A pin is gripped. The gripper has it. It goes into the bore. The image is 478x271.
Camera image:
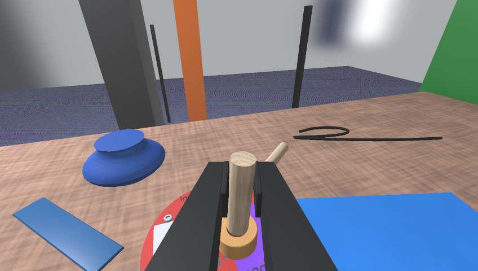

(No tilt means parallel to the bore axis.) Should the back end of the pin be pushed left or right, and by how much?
Left, 4°
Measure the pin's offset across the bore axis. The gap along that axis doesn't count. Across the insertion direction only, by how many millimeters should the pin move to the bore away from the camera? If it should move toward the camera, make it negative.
+1.2 mm
